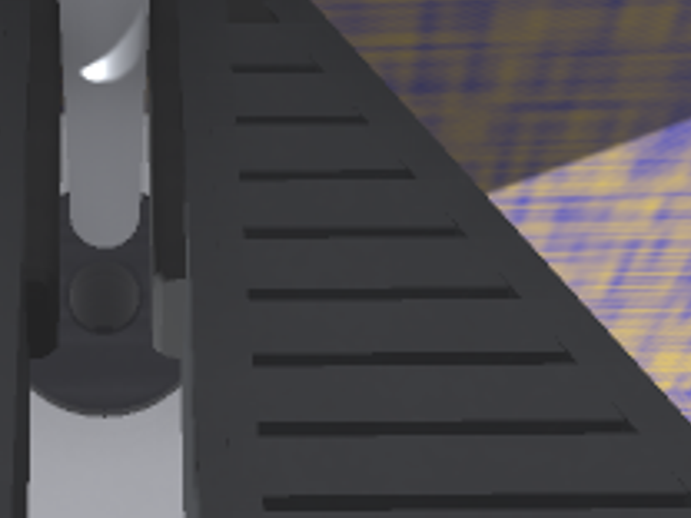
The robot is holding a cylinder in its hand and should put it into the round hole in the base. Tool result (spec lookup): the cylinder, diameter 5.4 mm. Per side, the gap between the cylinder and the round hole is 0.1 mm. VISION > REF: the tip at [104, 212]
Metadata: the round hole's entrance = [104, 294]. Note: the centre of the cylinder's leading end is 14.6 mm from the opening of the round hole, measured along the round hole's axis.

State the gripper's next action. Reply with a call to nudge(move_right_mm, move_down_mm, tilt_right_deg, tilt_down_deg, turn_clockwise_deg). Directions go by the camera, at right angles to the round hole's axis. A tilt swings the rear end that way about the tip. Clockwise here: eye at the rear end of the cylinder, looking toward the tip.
nudge(-0.1, 2.8, 0, 0, 0)

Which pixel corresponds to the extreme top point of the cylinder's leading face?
[105, 178]

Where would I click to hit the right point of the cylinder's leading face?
[139, 213]

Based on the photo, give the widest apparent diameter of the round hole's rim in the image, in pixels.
70

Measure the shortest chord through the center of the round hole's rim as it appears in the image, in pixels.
68

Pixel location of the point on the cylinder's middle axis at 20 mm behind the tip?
[104, 135]

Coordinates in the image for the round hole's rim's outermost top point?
[104, 259]

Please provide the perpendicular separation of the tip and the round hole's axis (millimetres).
2.8
